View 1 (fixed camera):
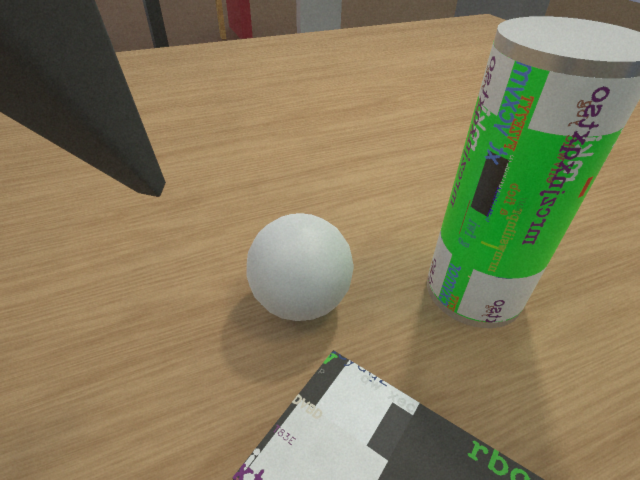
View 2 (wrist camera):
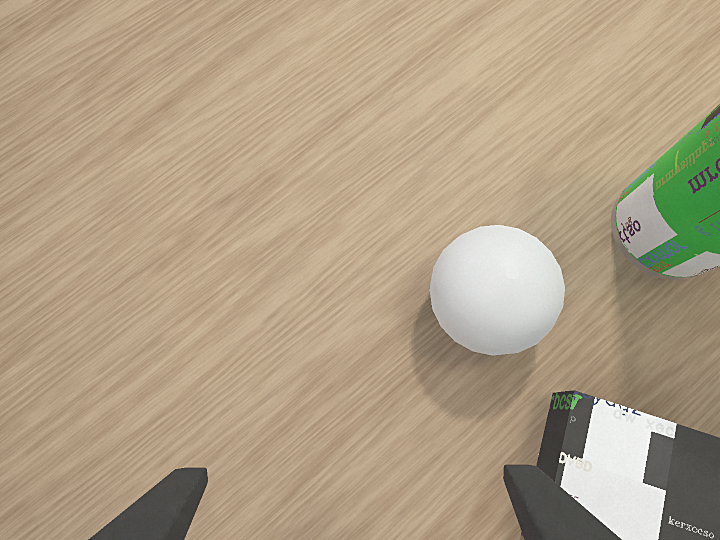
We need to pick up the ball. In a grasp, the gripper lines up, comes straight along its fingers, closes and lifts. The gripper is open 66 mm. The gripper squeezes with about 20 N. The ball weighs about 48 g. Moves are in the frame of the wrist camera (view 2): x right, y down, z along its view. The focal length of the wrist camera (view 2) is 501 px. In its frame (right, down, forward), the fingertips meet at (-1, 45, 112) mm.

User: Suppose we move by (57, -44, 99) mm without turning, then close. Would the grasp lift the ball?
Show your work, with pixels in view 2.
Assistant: Open fingertips: (413, 274) and (571, 271)
Their height above the table: 26 mm
Way in: clear.
The fingers overlap it by 30 mm from their tips.
Width at the pads: 52 mm
Once gripped, the pads press on it about 10° from head-on.
Weight: about 48 g
Center of mass: (494, 290)
The pads can hold that.
Answer: Yes.
